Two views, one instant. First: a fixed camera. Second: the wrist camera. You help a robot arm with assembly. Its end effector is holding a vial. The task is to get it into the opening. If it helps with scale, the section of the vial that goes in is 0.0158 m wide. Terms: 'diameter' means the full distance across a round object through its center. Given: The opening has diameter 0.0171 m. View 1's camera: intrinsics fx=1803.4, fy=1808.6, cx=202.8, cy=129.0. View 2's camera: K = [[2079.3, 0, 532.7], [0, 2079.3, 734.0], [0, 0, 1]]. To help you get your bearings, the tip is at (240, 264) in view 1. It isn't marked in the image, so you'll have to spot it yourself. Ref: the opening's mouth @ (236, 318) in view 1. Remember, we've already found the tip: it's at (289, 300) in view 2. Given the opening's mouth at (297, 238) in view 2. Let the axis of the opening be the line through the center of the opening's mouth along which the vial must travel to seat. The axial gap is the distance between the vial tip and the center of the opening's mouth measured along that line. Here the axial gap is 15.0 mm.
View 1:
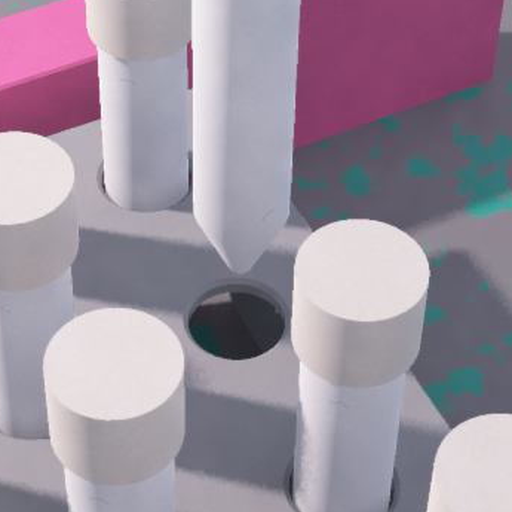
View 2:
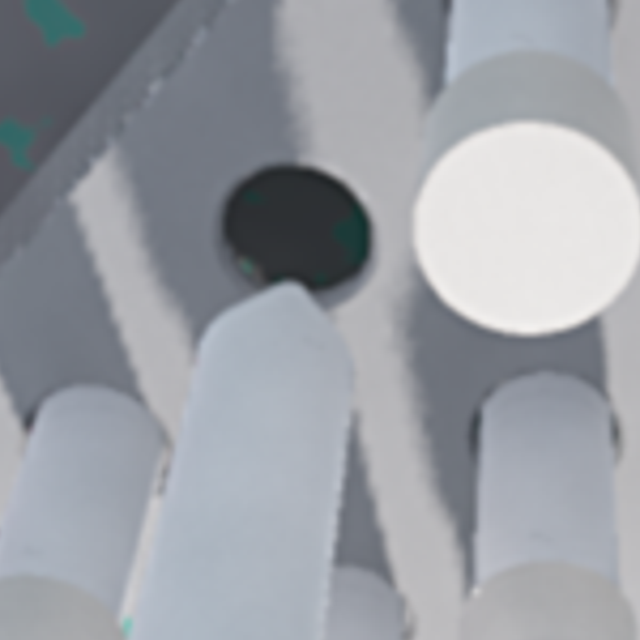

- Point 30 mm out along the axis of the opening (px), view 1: (239, 200)
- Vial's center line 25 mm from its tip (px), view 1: (242, 161)
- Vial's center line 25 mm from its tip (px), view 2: (265, 427)
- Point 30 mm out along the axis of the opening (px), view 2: (270, 379)
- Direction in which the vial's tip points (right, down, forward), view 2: [0.00, -0.65, 0.76]
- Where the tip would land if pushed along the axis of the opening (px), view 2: (301, 233)
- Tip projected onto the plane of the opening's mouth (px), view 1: (238, 321)

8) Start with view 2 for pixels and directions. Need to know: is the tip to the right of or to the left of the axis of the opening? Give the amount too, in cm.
0.0 cm

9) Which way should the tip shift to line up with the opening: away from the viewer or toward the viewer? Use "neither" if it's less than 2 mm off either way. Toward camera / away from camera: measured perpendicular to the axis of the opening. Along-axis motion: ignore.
neither

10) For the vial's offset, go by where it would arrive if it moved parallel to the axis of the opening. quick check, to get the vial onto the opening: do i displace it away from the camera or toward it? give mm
away from the camera, 1 mm

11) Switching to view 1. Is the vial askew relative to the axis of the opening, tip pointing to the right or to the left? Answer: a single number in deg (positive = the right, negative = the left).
0.0

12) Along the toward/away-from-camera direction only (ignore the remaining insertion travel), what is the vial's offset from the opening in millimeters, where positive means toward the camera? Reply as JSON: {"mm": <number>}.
{"mm": 1}

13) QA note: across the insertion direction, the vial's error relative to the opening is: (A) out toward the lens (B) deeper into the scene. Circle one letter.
A
